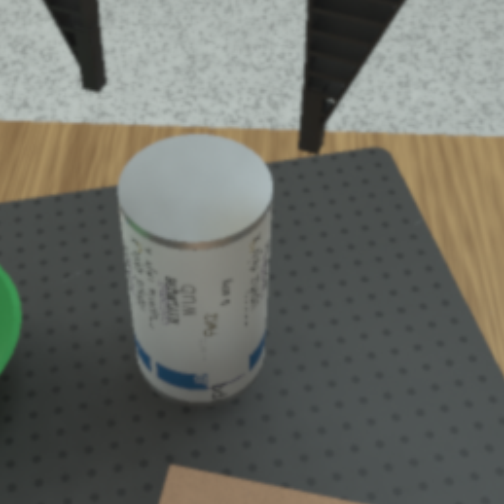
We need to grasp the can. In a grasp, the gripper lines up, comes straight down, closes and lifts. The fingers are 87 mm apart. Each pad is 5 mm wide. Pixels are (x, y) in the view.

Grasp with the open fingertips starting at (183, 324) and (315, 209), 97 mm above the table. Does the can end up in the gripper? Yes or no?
No
